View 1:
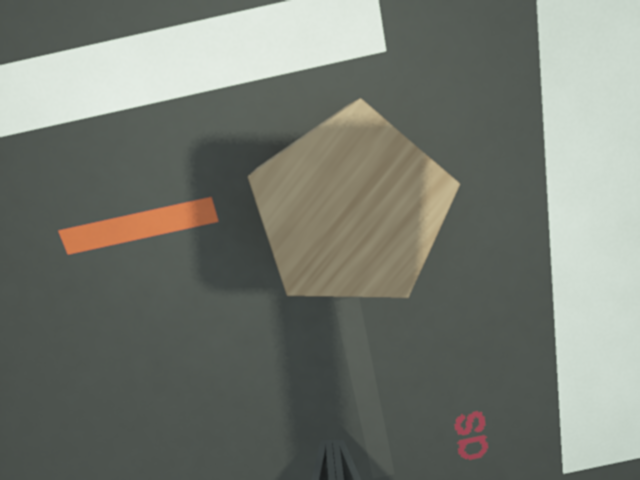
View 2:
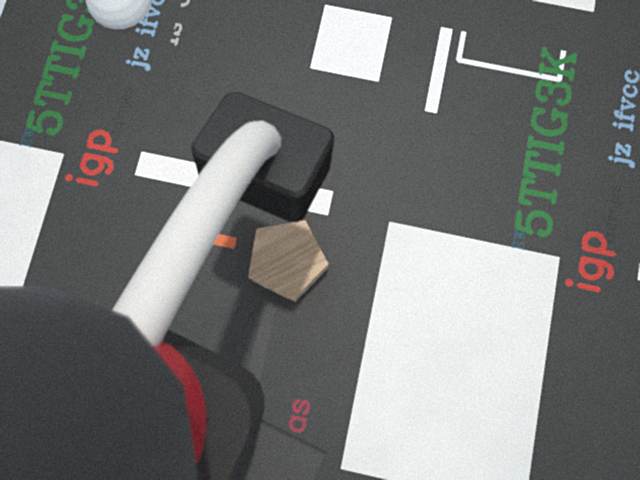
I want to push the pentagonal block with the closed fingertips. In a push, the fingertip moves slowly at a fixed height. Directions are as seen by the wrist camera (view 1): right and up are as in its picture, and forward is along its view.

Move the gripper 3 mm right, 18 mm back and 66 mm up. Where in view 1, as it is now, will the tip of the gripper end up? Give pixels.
(346, 228)

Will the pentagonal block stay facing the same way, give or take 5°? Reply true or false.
true

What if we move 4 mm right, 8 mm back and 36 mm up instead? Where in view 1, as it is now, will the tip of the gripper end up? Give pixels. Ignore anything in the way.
(346, 339)

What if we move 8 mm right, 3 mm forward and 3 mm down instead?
(359, 460)

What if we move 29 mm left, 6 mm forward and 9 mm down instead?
(234, 475)

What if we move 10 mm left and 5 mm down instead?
(298, 472)
